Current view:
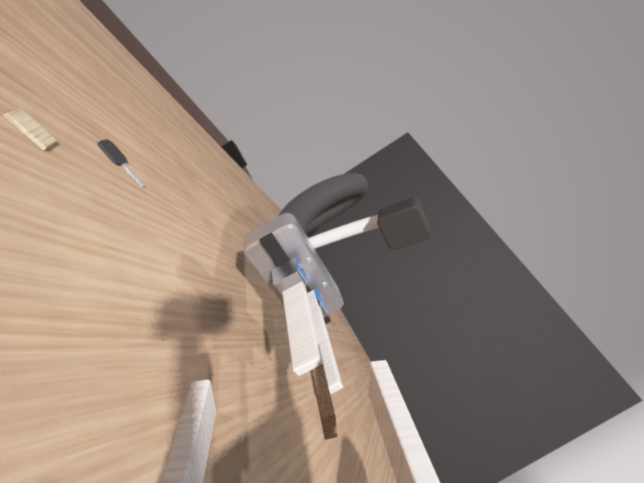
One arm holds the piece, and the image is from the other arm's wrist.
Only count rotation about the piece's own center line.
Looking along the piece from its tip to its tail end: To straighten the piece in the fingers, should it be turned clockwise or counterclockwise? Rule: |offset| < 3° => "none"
Counterclockwise
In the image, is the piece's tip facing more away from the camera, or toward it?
Toward
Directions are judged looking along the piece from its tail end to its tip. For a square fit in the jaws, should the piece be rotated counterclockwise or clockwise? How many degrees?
Clockwise, 22°
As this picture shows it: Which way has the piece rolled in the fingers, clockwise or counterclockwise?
Clockwise
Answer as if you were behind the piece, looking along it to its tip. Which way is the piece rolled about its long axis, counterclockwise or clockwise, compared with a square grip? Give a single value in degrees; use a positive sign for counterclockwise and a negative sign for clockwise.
22
